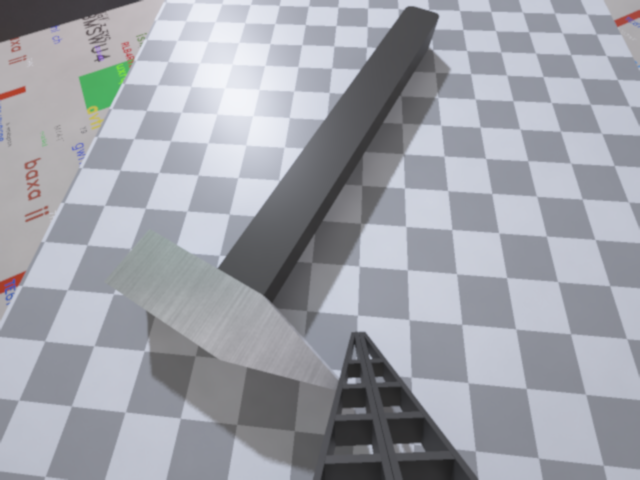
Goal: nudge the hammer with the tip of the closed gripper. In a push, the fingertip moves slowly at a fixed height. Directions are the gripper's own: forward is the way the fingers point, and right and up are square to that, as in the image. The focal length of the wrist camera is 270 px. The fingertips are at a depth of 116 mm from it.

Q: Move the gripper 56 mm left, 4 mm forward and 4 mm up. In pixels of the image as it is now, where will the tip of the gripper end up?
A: [229, 327]

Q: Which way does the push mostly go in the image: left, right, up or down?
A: left

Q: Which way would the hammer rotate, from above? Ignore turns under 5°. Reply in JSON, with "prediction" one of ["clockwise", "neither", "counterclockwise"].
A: {"prediction": "clockwise"}

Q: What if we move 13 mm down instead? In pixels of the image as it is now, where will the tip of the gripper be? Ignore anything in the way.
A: [358, 359]
